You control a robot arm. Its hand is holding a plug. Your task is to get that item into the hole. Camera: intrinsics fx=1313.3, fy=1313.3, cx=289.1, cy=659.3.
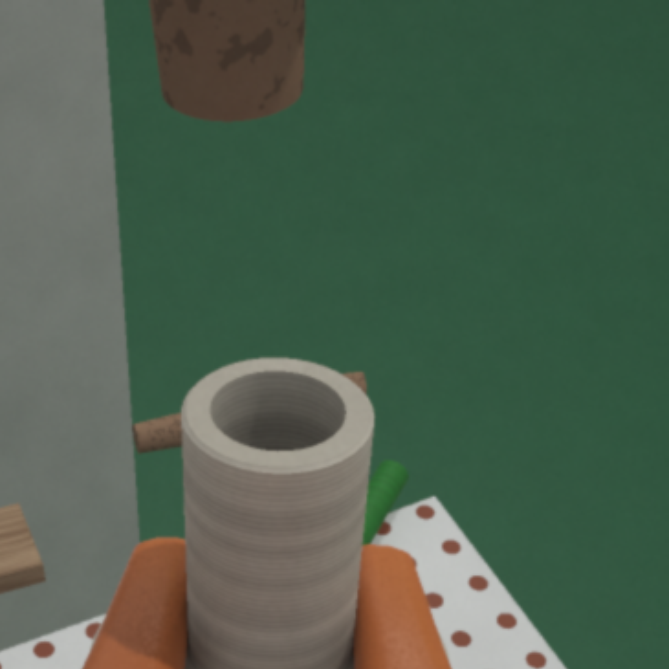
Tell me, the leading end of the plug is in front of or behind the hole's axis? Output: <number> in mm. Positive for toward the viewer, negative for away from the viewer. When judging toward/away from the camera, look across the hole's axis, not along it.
-2.7
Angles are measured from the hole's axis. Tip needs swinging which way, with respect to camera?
Toward the camera.
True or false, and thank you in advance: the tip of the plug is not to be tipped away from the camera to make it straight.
True
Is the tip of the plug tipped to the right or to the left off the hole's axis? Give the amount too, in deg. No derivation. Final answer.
3° right
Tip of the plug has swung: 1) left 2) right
2
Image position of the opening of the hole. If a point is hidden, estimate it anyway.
(278, 409)
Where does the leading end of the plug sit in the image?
(232, 87)
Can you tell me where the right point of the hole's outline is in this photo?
(345, 411)
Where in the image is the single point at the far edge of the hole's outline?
(277, 371)
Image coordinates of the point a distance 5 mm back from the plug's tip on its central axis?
(228, 18)
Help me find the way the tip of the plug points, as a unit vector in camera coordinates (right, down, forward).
[0.02, 0.66, 0.75]
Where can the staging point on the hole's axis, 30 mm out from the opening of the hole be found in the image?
(289, 56)
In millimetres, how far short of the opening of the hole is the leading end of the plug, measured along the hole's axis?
26.5 mm
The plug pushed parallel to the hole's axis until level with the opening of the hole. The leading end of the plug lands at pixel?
(232, 390)
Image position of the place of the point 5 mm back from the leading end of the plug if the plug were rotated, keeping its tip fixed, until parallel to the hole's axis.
(232, 16)
